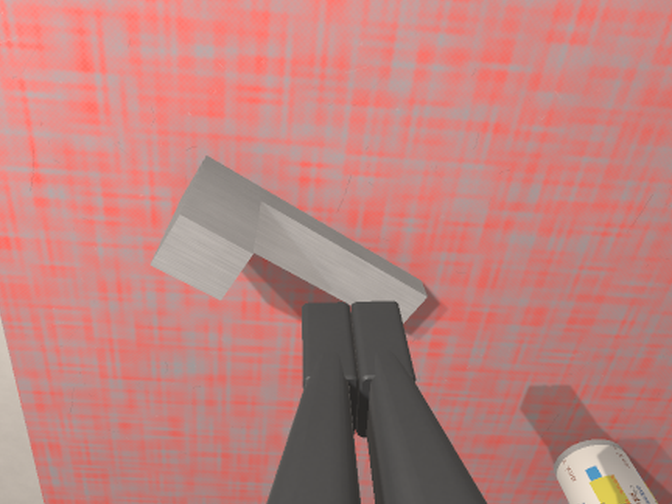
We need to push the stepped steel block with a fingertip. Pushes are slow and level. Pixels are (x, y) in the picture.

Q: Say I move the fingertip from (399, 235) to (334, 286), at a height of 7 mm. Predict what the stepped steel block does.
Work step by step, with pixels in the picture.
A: In the picture, it goes mostly left.
The center of mass is at (269, 241). Projected to the push's height, it's at (271, 226).
The push's line passes below the center of mass.
Pushing left, below the center of mass, turns it clockwise.
Answer: It slides, and turns clockwise by about 30° (seen from above).
